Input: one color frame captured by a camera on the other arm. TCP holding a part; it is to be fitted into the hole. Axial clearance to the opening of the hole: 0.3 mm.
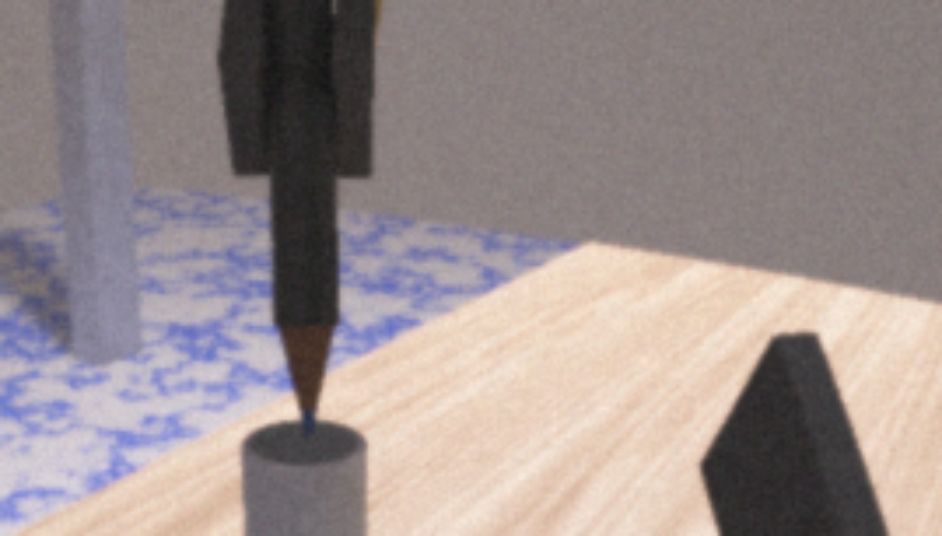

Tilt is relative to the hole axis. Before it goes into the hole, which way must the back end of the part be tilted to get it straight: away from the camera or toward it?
The back end must be tilted 16° toward the camera.
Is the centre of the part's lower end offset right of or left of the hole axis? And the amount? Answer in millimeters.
right, 0.7 mm
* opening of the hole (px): (303, 441)
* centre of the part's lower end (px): (308, 435)
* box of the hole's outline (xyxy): [249, 421, 358, 464]
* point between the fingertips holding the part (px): (298, 121)
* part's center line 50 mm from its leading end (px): (301, 86)
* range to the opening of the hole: 16.9 cm
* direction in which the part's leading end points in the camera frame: [0.02, 0.99, 0.10]
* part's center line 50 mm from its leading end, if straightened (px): (301, 82)
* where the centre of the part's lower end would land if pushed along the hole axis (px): (308, 437)
